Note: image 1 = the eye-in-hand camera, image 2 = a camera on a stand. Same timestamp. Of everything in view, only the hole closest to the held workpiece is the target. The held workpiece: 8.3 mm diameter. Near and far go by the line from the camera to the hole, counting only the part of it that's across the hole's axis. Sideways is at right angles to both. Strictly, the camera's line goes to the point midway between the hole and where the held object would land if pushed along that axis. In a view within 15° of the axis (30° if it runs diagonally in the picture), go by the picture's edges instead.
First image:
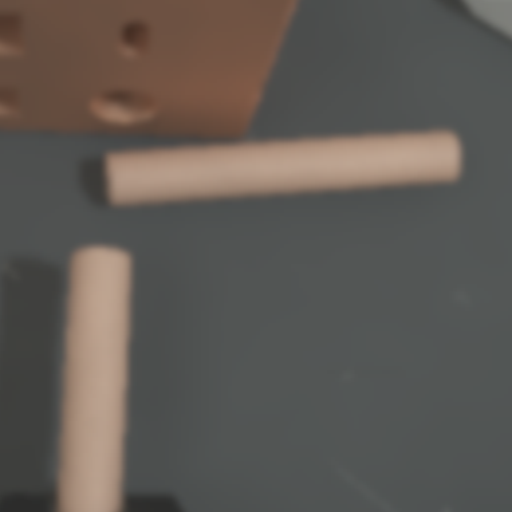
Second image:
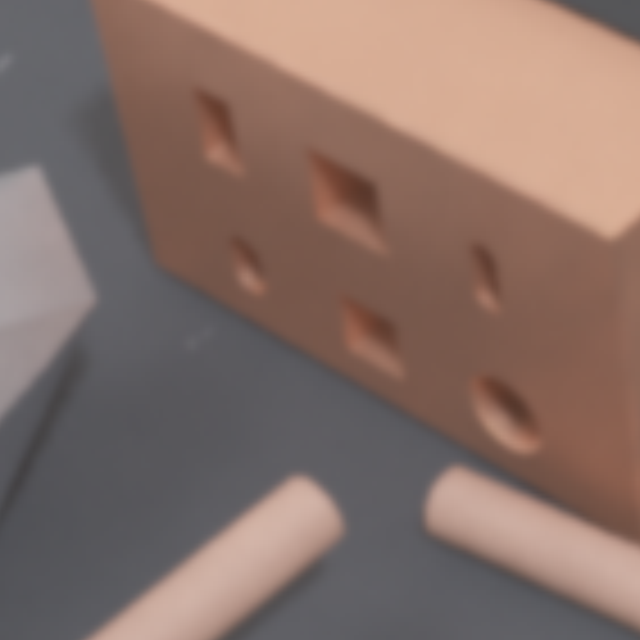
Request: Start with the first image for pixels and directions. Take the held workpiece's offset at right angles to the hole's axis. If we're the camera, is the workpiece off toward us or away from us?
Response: toward us

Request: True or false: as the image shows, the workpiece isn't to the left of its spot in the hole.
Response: False

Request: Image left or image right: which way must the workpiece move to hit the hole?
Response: Image right
